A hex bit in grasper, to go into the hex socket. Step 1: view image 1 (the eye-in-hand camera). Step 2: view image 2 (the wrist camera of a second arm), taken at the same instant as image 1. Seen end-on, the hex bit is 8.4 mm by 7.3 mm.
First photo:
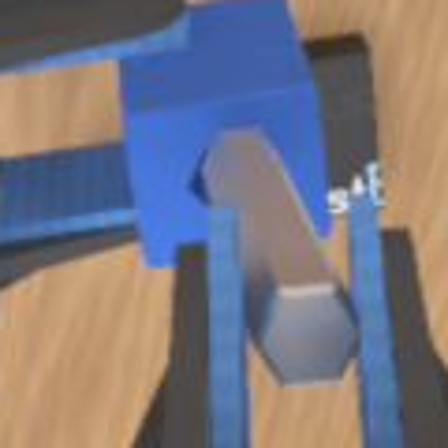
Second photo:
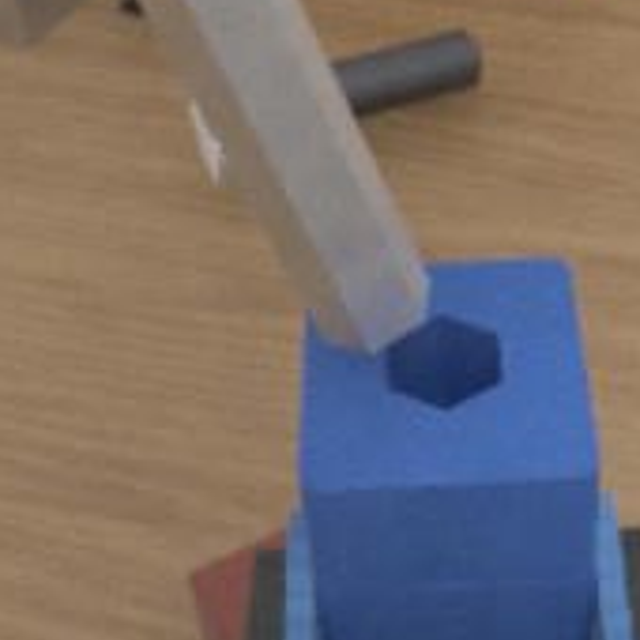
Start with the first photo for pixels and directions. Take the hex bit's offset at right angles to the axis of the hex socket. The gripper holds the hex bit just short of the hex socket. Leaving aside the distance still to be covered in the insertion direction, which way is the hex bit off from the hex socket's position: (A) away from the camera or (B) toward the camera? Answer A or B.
B
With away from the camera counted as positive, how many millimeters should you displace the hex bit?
4 mm
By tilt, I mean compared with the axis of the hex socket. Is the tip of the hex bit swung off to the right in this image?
No.
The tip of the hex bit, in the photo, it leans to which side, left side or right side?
left
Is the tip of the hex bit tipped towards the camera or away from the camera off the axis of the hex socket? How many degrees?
17 deg away
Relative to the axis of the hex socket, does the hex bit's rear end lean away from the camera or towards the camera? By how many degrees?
17 deg towards
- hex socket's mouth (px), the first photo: (229,180)
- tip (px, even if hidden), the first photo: (240,162)
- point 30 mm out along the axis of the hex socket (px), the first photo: (263,367)
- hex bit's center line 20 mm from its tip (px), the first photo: (263,220)
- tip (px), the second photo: (379,315)
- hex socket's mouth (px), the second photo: (443,360)
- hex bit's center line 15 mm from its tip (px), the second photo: (296,150)
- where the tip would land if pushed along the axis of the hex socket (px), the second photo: (383,350)
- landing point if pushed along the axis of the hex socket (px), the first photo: (237,144)
